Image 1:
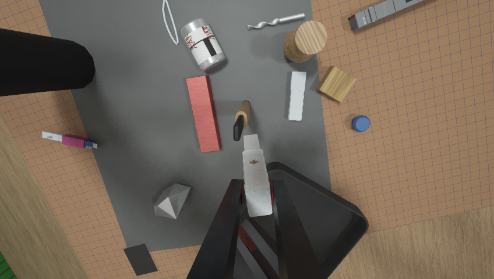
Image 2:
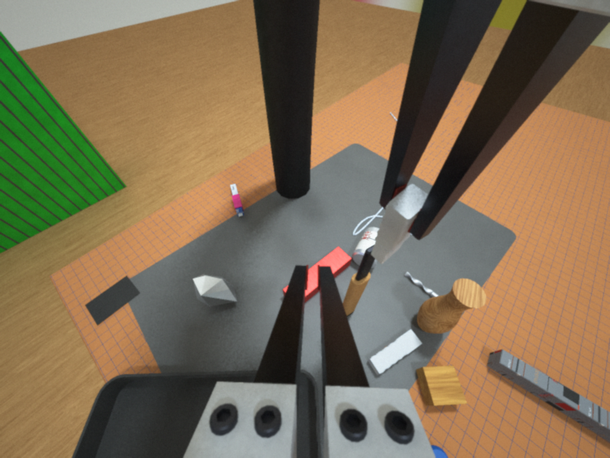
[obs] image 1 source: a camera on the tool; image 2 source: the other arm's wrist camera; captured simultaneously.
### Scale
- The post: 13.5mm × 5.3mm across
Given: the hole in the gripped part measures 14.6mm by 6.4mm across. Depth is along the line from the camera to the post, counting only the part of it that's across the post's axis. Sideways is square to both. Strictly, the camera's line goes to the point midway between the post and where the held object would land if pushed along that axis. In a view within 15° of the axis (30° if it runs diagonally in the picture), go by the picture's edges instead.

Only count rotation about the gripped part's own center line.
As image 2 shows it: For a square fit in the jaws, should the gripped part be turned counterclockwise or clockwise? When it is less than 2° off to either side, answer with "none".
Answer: clockwise

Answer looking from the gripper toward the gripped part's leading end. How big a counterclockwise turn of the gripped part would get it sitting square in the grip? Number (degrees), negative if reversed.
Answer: -7

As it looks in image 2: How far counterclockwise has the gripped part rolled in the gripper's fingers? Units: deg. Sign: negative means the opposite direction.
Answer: 7
